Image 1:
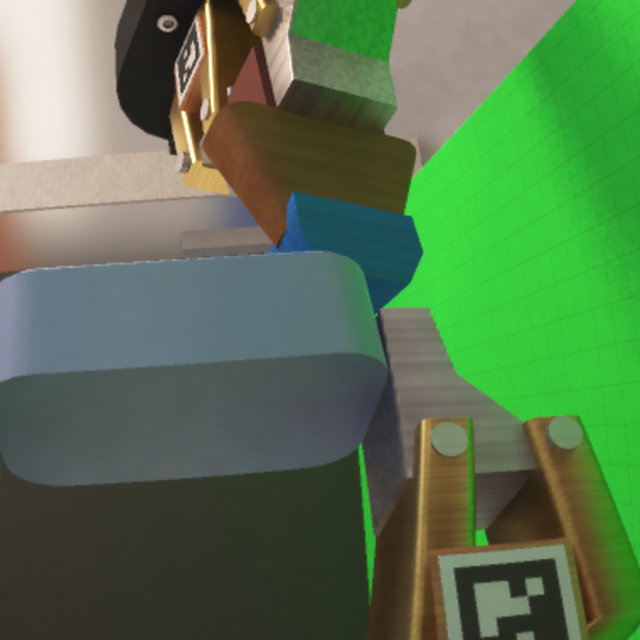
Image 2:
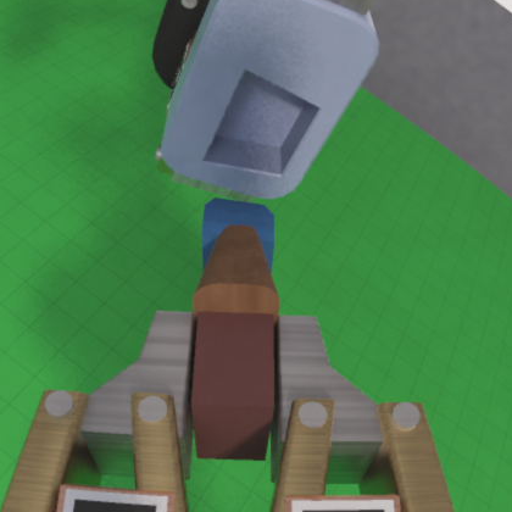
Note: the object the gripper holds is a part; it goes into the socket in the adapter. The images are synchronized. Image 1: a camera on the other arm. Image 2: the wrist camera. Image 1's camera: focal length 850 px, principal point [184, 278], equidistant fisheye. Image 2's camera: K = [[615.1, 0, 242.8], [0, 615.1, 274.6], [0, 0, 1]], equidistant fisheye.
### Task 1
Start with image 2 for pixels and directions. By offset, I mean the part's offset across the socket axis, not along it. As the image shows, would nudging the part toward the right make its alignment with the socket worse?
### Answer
No
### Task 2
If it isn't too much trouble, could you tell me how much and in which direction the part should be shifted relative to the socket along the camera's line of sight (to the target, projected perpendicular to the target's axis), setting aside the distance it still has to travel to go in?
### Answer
20.6 mm toward the camera
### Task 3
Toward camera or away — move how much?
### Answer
20.6 mm toward the camera.
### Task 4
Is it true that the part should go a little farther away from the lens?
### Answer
No
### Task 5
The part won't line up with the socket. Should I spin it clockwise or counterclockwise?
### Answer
Spin it 19° clockwise.
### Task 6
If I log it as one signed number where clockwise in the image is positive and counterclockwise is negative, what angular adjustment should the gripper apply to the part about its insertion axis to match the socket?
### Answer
19°
